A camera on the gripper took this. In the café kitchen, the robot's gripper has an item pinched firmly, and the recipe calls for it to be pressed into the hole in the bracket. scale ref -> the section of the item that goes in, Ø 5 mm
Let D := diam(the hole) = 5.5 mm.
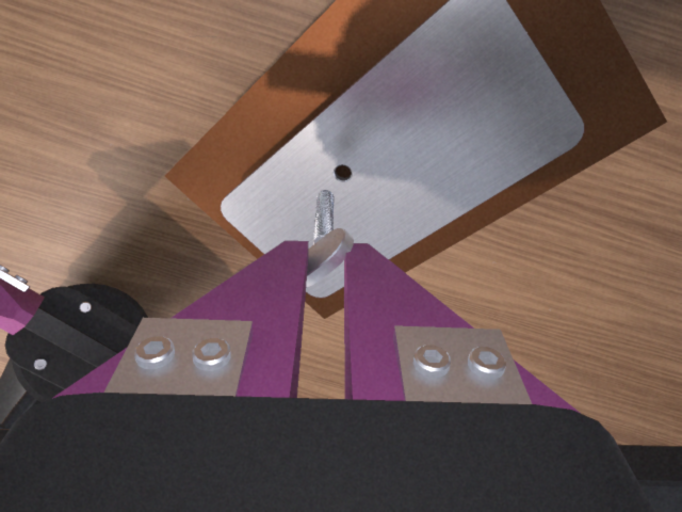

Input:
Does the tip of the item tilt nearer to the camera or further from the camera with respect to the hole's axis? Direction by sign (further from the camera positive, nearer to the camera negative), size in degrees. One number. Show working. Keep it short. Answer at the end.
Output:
Tip at (325, 197)
30 mm back along its center line: (322, 253)
If it were straight, that would be at (303, 258)
The difference has a component of 9.8 px nearer to the camera
At about 3.3 px/mm, that's 9.8 / 3.3 = 3.0 mm
Its rear end leans asin(3.0 / 30) = 6° that way, so its tip points further from the camera
Answer: 6

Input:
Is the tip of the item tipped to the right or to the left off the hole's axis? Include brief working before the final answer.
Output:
Tip at (325, 197)
30 mm back along its center line: (322, 253)
If it were straight, that would be at (303, 258)
The difference has a component of 16.7 px to the right
At about 4.21 px/mm, that's 16.7 / 4.21 = 4.0 mm
Its rear end leans asin(4.0 / 30) = 8° that way, so its tip points to the left
Answer: Left
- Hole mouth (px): (342, 173)
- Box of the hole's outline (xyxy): [334, 165, 351, 181]
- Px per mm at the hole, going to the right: 3.1
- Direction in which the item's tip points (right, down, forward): [-0.01, -0.55, 0.84]
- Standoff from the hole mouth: 17.4 mm
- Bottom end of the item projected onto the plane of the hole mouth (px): (335, 170)
